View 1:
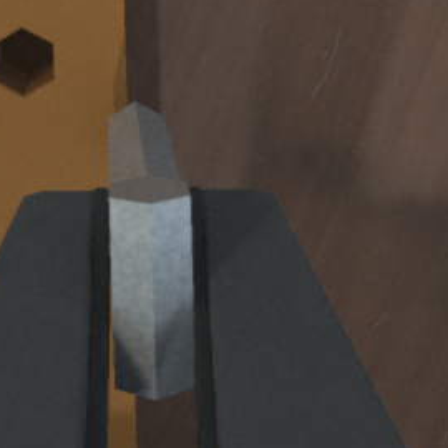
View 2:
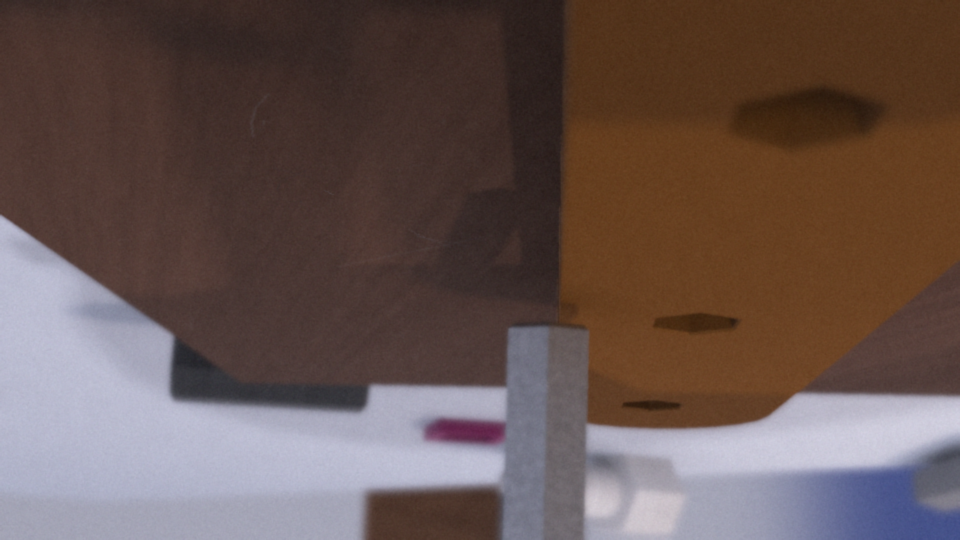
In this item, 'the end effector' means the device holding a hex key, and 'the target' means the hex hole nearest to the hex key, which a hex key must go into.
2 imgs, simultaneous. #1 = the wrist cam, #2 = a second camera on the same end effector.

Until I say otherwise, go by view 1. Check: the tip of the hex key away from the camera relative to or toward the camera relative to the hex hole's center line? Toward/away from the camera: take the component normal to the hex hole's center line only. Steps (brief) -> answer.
View 1: tip at [135, 132], hex hole at [23, 62]
View 2: tip at [548, 326], hex hole at [695, 324]
Let g be the gap along the axis, d the offset away from view 1's camera, and s the offset to the right in view 1
s ≈ 12.7 mm
In view 1 it looks 3.6 mm out along the axis: 0.3 g + 0.93 d - 0.19 s = 3.6
In view 2 it looks 0.0 mm out along the axis: 0.97 g - 0.22 d - 0.06 s = 0.0
Solving: g = 2.1 mm, d = 5.8 mm
So: away
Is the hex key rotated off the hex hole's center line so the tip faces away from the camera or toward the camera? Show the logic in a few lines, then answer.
If it were straight, the hex key would be seen about 21° from end-on
It's seen about 14° from end-on
Its back end leans 21 - 14 = 7° toward the camera, so its tip points away from the camera
So: away
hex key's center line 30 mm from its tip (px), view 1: [149, 233]
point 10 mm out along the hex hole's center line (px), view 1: [13, 92]
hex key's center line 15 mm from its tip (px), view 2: [543, 530]
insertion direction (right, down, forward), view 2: [0.03, -0.96, 0.28]
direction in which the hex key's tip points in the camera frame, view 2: [0.04, -0.99, 0.16]
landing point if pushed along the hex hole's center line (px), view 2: [549, 299]
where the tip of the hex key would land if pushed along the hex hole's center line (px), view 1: [135, 125]
